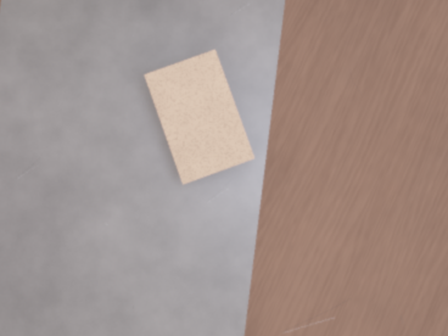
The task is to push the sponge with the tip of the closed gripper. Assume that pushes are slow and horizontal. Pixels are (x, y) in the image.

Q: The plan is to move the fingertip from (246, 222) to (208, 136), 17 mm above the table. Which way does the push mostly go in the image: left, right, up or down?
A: up

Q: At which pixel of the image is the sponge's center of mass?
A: (200, 117)

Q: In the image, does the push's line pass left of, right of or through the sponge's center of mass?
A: Through it

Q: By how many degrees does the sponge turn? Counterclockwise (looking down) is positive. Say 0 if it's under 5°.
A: 0
